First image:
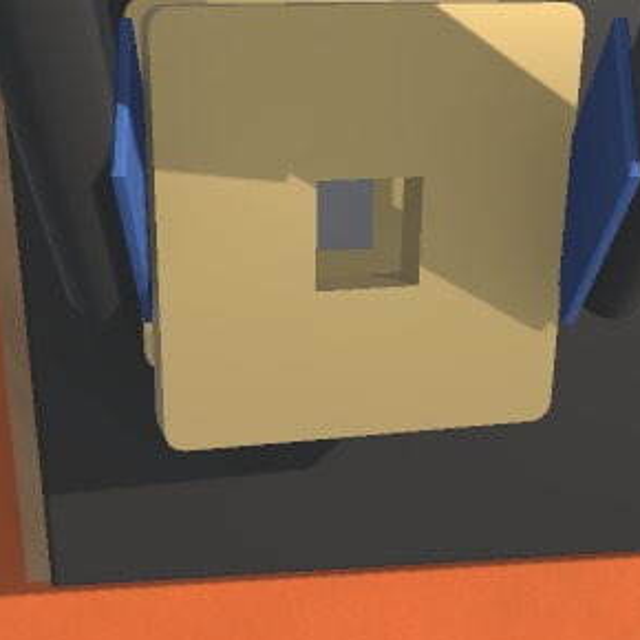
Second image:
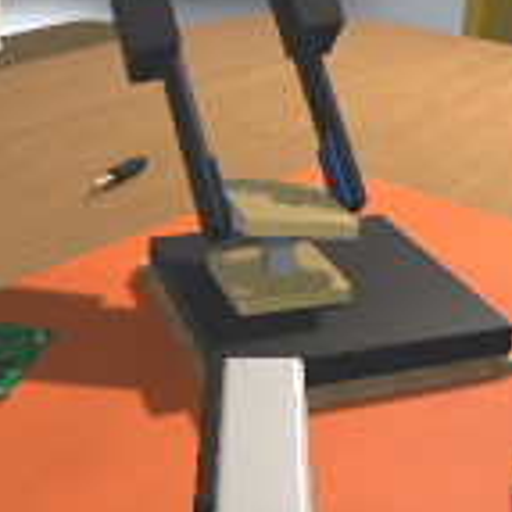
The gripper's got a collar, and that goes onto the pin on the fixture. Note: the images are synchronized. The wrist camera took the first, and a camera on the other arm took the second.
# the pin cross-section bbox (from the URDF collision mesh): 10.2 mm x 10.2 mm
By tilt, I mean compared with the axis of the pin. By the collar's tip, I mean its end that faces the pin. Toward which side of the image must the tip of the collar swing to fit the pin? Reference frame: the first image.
Right
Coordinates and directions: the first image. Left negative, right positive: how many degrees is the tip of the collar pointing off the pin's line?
-8°
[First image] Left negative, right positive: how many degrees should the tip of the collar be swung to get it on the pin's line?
8°
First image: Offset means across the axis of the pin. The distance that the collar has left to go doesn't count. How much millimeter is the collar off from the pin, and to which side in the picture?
1 mm to the right
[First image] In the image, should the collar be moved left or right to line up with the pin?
Left
